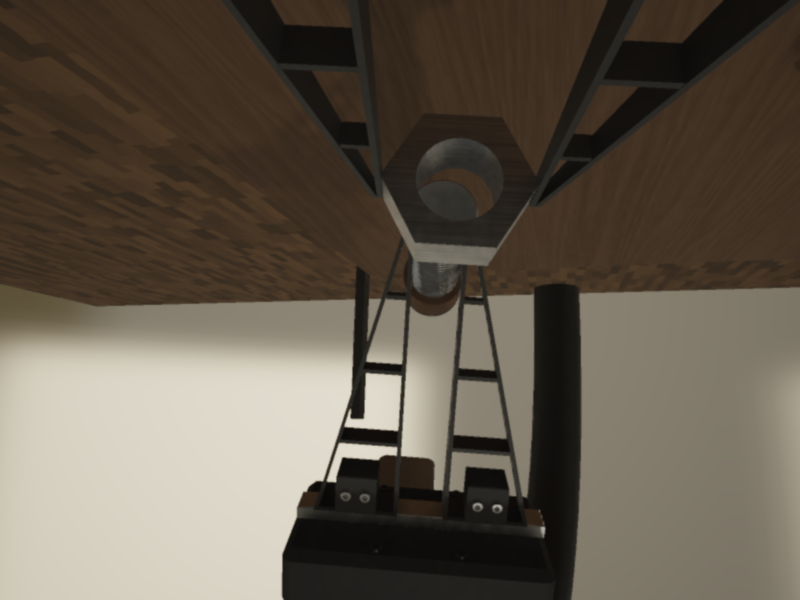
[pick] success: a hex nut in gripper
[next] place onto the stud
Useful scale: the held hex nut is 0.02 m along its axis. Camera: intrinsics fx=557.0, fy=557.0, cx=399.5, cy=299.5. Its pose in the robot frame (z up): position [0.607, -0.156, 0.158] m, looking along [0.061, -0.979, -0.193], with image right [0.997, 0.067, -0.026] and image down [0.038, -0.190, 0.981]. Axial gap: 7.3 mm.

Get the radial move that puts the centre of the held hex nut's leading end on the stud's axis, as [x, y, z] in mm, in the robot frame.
[-3.2, -0.3, -0.1]
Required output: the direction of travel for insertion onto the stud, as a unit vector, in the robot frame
[0.09, -1.00, -0.01]
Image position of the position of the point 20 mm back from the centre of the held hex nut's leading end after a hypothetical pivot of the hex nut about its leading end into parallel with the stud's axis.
[459, 179]
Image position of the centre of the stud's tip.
[443, 212]
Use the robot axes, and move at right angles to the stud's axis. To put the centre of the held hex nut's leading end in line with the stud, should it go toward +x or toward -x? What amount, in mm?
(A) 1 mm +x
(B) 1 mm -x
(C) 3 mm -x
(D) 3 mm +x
C
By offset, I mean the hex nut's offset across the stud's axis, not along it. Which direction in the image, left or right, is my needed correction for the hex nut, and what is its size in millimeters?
Left, 3 mm
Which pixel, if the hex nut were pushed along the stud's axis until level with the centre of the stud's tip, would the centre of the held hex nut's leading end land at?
[452, 212]
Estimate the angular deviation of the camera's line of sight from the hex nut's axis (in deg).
21°
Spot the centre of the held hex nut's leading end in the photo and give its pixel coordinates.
[454, 204]
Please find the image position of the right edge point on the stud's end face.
[476, 217]
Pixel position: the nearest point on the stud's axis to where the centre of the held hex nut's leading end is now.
[444, 204]
